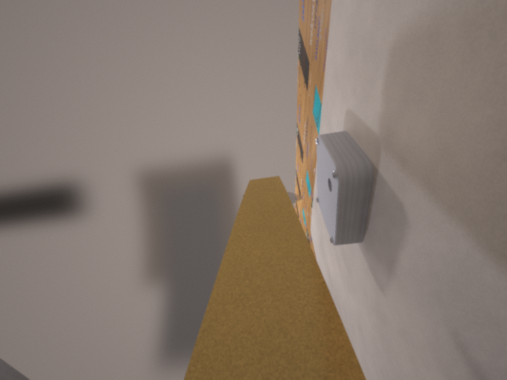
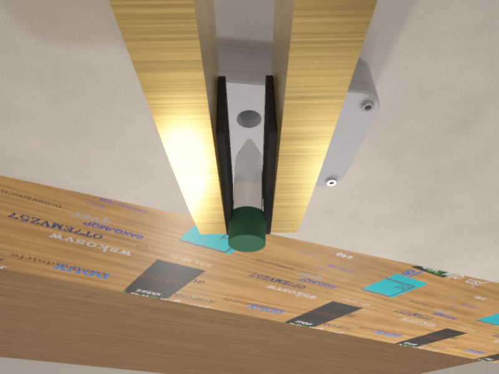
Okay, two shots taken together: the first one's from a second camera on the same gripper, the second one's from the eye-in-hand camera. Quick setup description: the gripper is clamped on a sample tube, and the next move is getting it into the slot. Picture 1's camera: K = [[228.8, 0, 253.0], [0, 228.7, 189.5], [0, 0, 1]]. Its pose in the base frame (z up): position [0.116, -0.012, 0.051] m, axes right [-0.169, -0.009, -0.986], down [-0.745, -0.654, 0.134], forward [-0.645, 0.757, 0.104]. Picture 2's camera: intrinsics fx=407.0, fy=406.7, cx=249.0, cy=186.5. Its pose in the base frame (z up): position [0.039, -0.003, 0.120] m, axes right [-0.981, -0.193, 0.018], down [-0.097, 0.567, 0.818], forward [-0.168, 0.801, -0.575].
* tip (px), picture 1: (301, 197)
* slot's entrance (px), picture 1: (329, 185)
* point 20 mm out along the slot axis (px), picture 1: (297, 189)
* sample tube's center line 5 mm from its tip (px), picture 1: (293, 198)
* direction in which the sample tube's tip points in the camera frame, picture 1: [0.99, -0.10, -0.09]
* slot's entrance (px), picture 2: (249, 119)
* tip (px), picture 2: (249, 140)
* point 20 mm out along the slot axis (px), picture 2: (250, 163)
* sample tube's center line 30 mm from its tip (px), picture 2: (247, 227)
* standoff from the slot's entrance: 19 mm
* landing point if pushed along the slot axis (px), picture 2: (248, 97)
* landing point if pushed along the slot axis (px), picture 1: (334, 193)
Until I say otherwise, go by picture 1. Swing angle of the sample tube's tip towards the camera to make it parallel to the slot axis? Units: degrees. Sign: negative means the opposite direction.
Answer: 1
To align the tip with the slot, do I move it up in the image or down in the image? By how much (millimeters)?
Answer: up, 5 mm
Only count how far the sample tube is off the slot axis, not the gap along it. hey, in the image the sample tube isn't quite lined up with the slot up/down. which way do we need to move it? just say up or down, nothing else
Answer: up
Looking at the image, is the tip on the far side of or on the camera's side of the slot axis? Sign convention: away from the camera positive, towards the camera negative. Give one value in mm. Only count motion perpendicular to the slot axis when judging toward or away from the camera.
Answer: -9
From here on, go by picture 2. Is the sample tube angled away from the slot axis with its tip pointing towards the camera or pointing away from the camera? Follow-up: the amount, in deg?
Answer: 0°
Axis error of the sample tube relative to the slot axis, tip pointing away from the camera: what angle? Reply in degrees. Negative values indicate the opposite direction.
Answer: 0
